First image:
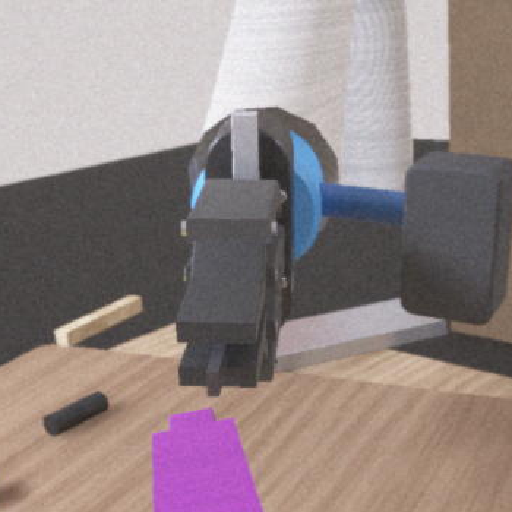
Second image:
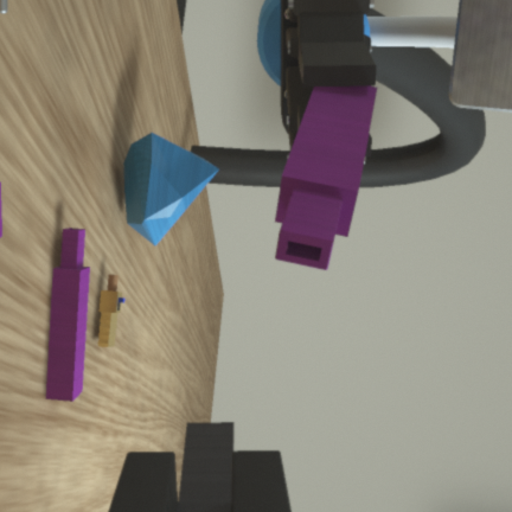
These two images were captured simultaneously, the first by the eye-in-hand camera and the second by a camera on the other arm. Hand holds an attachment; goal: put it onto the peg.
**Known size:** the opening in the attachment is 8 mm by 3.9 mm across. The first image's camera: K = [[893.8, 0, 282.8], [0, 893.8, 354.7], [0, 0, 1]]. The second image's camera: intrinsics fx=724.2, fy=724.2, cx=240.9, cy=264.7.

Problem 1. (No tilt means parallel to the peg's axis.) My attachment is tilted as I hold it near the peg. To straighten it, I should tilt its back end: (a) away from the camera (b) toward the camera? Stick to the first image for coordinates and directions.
a
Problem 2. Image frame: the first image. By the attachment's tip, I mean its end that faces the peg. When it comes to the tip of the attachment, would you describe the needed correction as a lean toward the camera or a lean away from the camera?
Toward
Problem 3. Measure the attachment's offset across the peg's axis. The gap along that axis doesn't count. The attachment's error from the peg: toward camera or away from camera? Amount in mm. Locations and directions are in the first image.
Toward camera, 20.0 mm.
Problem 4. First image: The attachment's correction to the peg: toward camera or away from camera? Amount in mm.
Away from camera, 20.0 mm.
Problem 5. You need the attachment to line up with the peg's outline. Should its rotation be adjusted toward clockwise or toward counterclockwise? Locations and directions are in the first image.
It should be adjusted toward clockwise.
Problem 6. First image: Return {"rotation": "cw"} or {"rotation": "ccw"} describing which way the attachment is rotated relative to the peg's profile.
{"rotation": "ccw"}
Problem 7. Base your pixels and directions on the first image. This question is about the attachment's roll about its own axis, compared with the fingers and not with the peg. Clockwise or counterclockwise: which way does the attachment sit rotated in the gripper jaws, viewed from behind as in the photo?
Counterclockwise
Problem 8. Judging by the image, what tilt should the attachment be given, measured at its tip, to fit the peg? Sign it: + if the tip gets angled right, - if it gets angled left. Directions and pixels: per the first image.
8°
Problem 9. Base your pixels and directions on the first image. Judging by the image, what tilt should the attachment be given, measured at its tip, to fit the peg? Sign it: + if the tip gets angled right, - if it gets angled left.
8°
